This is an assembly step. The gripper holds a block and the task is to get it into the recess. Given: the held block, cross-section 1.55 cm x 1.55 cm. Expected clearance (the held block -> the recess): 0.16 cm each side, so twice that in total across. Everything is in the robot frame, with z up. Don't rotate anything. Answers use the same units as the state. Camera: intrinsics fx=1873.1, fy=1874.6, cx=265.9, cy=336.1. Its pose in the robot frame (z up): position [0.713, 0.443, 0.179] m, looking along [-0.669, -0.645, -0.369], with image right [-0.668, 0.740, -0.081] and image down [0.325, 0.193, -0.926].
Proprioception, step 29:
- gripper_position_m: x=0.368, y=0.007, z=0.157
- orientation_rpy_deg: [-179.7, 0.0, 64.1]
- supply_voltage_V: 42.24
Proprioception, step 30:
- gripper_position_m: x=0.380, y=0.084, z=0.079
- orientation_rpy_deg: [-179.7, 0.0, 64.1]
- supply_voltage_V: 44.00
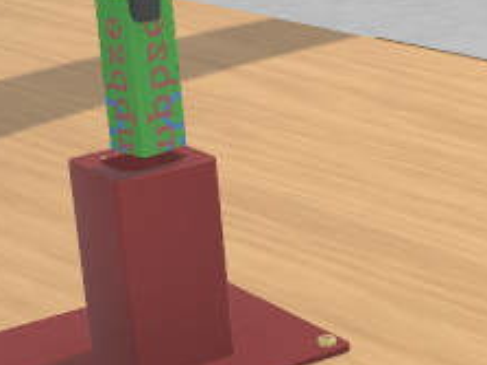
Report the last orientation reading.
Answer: [-179.7, 0.0, 64.1]
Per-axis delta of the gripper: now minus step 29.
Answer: x=0.012, y=0.077, z=-0.078
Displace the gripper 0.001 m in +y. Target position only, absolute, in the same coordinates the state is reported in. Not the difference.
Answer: x=0.380, y=0.085, z=0.079
